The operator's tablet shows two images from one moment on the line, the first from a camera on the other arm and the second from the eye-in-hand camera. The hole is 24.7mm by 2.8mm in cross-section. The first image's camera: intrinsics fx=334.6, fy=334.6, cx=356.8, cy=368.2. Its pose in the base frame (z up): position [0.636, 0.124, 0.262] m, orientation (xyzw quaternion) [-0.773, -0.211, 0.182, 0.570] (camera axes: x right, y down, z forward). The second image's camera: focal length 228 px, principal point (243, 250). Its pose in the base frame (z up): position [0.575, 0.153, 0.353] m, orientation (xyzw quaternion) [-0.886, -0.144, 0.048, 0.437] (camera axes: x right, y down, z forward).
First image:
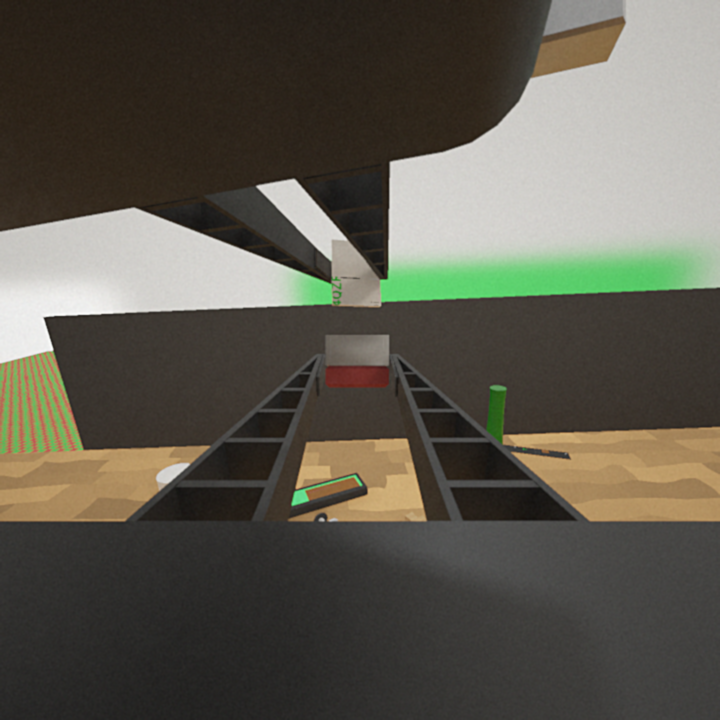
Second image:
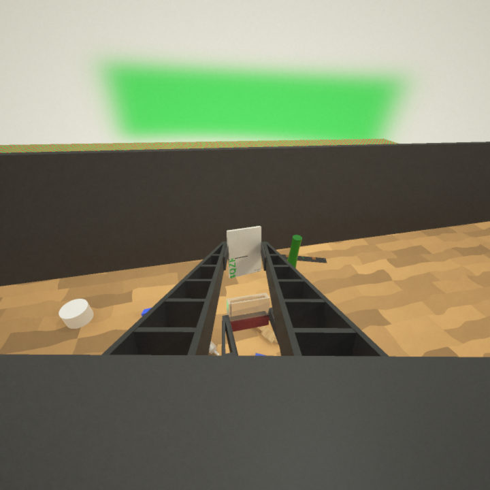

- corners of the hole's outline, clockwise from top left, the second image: (230, 299), (264, 294), (265, 296), (231, 302)

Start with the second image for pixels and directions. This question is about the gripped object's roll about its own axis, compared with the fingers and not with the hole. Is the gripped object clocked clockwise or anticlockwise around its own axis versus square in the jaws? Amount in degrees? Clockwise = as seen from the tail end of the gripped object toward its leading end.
anticlockwise, 28°

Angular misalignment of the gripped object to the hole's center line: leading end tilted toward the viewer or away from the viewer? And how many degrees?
toward, 1°
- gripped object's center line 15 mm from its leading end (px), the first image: (356, 275)
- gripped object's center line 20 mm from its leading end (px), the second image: (244, 246)
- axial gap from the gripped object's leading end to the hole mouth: 15.4 mm
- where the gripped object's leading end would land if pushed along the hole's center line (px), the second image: (245, 293)
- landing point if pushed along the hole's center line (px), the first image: (356, 337)
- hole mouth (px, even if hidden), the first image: (357, 336)
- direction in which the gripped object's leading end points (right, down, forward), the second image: [0.02, 0.95, 0.32]

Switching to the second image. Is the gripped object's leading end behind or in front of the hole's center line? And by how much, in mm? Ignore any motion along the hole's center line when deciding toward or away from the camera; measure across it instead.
behind, 5.8 mm

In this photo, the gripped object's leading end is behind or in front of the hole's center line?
behind
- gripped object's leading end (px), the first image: (356, 305)

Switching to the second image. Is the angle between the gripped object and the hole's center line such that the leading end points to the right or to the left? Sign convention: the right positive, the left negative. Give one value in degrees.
1
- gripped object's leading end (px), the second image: (245, 274)

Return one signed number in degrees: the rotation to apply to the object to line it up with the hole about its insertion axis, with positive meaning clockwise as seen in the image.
12

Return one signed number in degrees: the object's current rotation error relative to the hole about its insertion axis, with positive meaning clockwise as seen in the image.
-12
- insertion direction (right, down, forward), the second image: [0.00, 0.94, 0.35]
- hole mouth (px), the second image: (248, 298)
